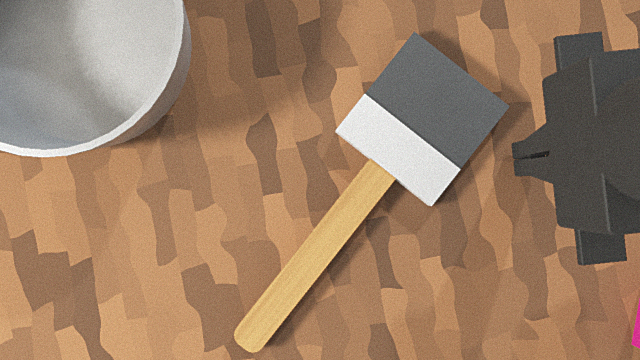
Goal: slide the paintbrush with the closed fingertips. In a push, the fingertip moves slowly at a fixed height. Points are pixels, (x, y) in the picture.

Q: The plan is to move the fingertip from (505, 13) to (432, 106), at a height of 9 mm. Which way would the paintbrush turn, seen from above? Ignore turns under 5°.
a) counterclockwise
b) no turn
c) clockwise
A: b
